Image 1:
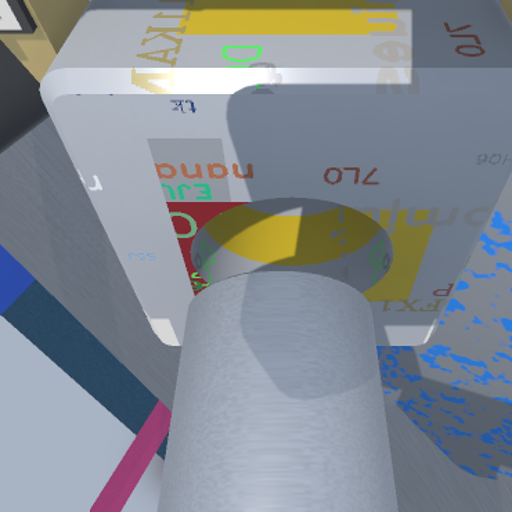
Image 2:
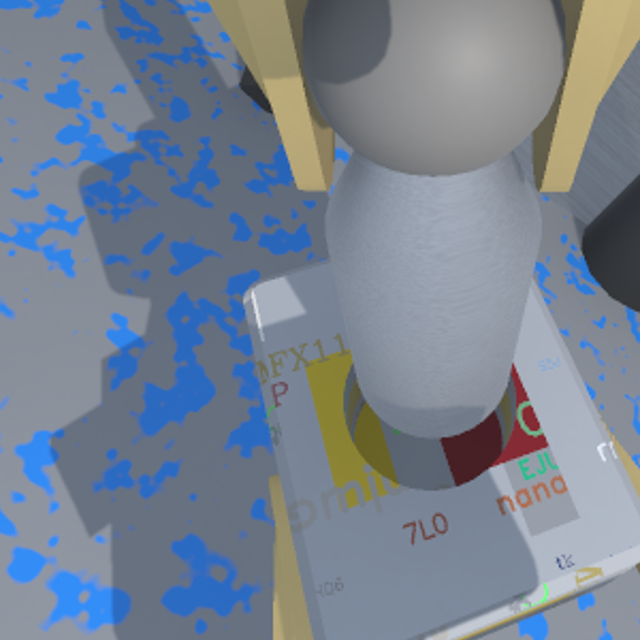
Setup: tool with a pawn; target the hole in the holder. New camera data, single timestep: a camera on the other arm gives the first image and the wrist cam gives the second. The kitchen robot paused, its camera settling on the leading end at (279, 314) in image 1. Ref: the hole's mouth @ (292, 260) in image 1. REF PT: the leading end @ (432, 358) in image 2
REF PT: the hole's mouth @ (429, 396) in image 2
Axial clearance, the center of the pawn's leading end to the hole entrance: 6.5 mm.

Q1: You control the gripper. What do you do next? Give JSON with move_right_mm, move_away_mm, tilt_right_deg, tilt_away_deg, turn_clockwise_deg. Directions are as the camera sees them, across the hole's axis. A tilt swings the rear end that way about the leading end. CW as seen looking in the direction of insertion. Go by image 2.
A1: {"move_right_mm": -0.2, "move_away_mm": -4.3, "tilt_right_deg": 1, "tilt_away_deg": 0, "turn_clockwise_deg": 0}

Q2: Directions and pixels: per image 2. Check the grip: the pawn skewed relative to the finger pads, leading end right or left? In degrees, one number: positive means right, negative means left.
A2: 0
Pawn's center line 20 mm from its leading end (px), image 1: (278, 482)
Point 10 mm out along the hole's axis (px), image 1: (291, 326)
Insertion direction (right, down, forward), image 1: [0.00, -0.70, 0.71]
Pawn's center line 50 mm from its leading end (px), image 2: (433, 195)
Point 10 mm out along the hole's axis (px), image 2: (430, 376)
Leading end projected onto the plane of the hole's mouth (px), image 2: (431, 372)
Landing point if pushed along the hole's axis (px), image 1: (280, 274)
